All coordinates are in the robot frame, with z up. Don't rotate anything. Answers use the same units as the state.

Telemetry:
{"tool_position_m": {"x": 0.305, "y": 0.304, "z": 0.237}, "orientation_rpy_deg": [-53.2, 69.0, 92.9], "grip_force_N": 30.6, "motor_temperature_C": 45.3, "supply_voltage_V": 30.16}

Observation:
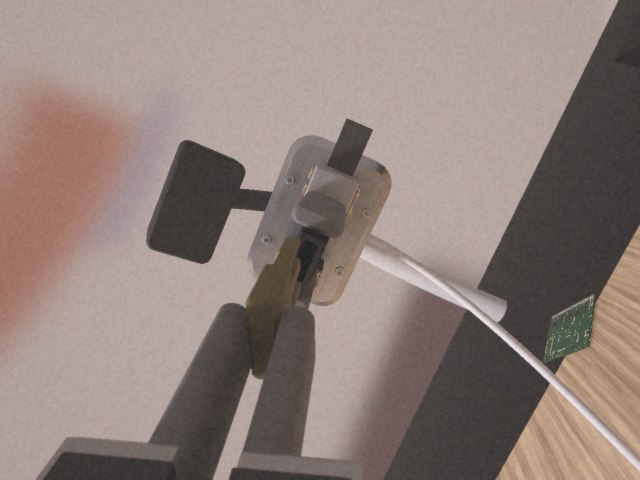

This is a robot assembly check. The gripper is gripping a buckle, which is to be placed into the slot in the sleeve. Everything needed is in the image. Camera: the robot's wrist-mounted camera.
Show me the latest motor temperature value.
45.3 C
